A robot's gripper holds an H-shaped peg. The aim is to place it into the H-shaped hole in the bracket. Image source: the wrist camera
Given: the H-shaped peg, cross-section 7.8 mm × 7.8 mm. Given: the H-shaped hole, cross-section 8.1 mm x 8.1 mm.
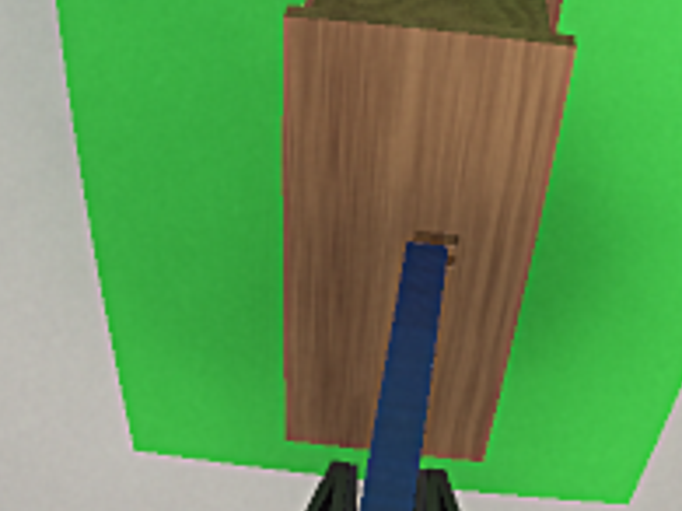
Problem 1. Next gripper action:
Tilt the H-shaped peg's back end 3 degrees right and 2 degrees closer to the camera, pivoting on its tip. Shift the H-shaped peg 1.6 mm right and 0.9 mm farther from the camera. Then slide it straight in.

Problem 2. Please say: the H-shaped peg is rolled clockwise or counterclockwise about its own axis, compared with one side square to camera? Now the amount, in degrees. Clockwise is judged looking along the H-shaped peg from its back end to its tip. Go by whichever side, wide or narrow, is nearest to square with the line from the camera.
2 degrees counterclockwise

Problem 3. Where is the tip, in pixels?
(426, 259)

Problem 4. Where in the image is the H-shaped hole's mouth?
(435, 249)

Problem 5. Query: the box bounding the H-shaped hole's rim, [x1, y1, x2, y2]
[412, 231, 457, 267]

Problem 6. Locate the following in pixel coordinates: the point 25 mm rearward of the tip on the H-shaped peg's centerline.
(410, 358)

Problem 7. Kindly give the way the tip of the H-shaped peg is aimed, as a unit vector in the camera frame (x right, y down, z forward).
[0.14, -0.69, 0.71]

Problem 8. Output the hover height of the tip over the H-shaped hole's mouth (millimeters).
3.9

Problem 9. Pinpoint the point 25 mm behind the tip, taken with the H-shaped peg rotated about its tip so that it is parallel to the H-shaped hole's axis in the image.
(418, 355)

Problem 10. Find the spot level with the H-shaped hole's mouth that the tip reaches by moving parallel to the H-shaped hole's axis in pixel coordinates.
(427, 245)

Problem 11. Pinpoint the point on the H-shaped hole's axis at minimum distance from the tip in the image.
(434, 263)
